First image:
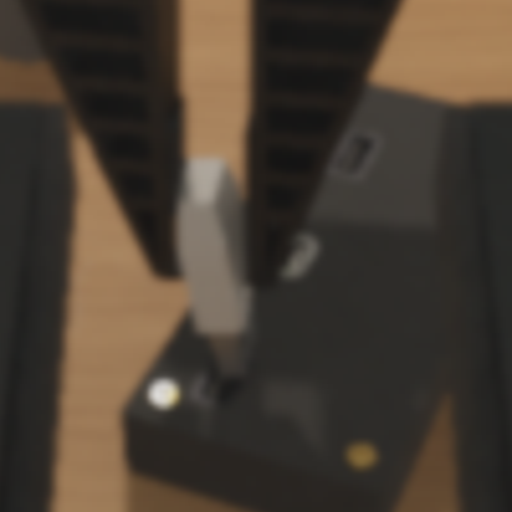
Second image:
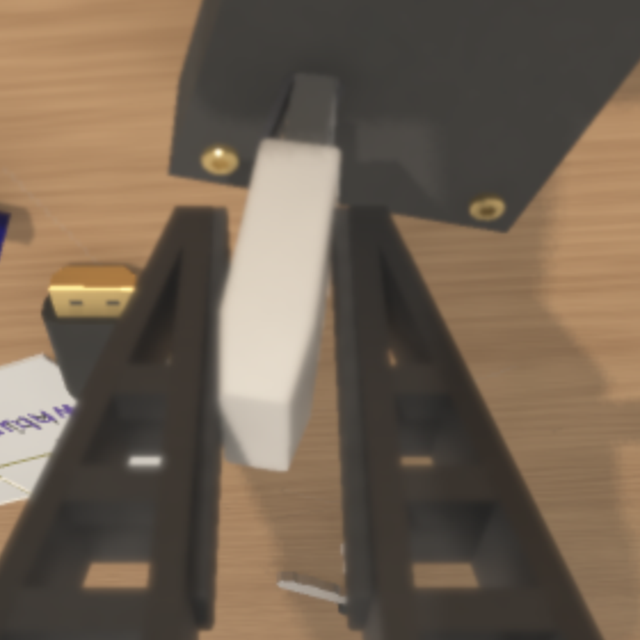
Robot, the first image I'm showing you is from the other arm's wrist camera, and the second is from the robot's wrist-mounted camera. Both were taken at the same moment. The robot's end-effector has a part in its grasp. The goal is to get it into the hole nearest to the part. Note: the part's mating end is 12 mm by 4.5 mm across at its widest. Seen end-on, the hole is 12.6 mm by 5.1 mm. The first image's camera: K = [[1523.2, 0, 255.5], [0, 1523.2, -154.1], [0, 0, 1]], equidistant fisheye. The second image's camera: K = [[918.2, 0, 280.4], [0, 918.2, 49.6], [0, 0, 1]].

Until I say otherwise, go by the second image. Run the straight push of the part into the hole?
Not yet. Tilt the part's back end 9° to the right and 3° away from the viewer, pivoting on its leading end. Roll it 16° clockwise, as seen from its back end. Move the part 2 mm to the left and 3 mm away from the viewer. Then guide it straight in.
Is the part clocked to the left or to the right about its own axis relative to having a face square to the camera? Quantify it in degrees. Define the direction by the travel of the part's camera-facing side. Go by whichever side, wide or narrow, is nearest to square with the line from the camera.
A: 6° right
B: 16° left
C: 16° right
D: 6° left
D
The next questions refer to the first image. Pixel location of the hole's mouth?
[225, 374]
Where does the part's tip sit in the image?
[238, 353]
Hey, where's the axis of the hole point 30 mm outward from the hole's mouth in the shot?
[224, 246]
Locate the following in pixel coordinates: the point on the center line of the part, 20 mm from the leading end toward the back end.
[219, 264]
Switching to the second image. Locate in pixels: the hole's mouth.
[299, 118]
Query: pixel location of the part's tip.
[315, 112]
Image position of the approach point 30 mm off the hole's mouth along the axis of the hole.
[304, 359]
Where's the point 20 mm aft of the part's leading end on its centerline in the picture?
[287, 258]
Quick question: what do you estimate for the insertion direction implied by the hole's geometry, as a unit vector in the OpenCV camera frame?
[0.00, -0.69, 0.72]
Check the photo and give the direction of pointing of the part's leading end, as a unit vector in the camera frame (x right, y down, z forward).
[0.16, -0.65, 0.74]
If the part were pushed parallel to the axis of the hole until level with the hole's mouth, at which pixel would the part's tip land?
[314, 98]
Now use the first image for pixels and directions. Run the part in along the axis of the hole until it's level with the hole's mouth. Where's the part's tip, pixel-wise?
[238, 361]
